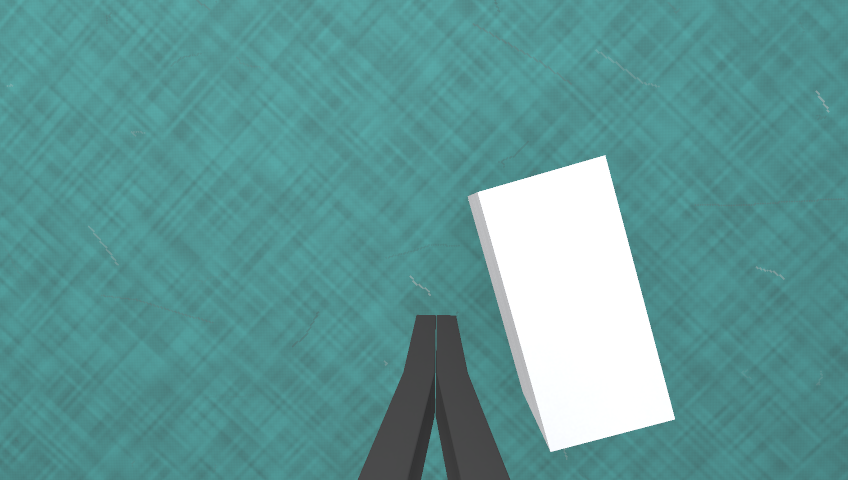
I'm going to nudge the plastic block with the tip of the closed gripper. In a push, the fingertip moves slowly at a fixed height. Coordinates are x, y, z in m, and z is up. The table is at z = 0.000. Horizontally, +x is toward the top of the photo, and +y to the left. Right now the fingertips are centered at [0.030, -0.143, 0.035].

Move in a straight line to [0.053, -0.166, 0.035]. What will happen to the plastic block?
It slides, and turns clockwise by about 20° (seen from above).

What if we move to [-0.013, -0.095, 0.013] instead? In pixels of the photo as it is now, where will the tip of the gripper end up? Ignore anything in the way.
[290, 446]

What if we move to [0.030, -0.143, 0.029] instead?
[436, 330]
